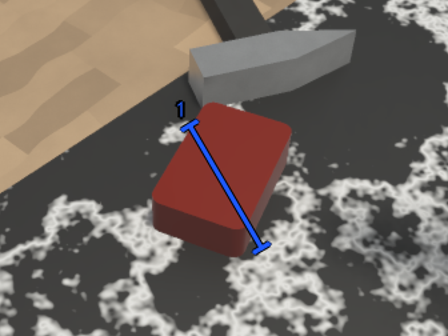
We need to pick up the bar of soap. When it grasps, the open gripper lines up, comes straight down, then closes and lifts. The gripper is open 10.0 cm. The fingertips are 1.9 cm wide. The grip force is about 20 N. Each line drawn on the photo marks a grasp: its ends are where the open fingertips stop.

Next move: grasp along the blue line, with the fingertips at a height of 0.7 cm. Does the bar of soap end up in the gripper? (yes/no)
yes
